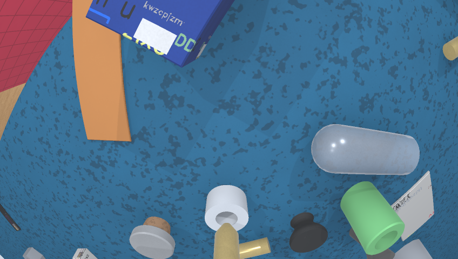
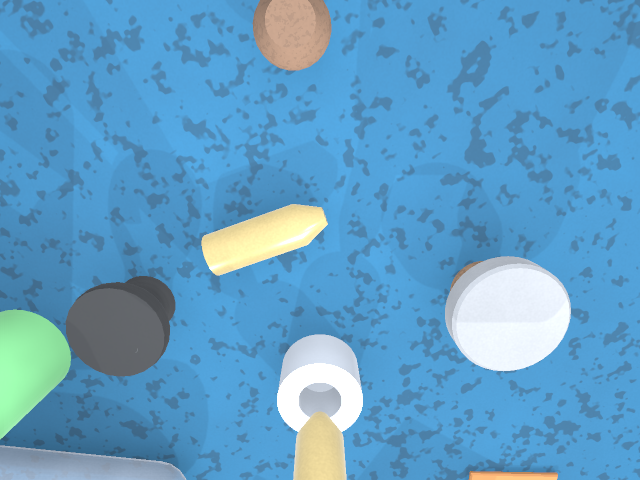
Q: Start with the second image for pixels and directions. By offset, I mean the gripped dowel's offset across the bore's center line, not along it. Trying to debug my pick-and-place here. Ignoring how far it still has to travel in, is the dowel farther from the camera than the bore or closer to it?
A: Farther
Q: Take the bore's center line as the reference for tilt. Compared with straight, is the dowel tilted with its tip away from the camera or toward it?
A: It's tilted with its tip toward the camera.
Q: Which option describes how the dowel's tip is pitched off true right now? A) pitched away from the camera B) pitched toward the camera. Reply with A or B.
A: B
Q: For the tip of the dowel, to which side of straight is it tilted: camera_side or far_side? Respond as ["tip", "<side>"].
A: ["tip", "camera_side"]
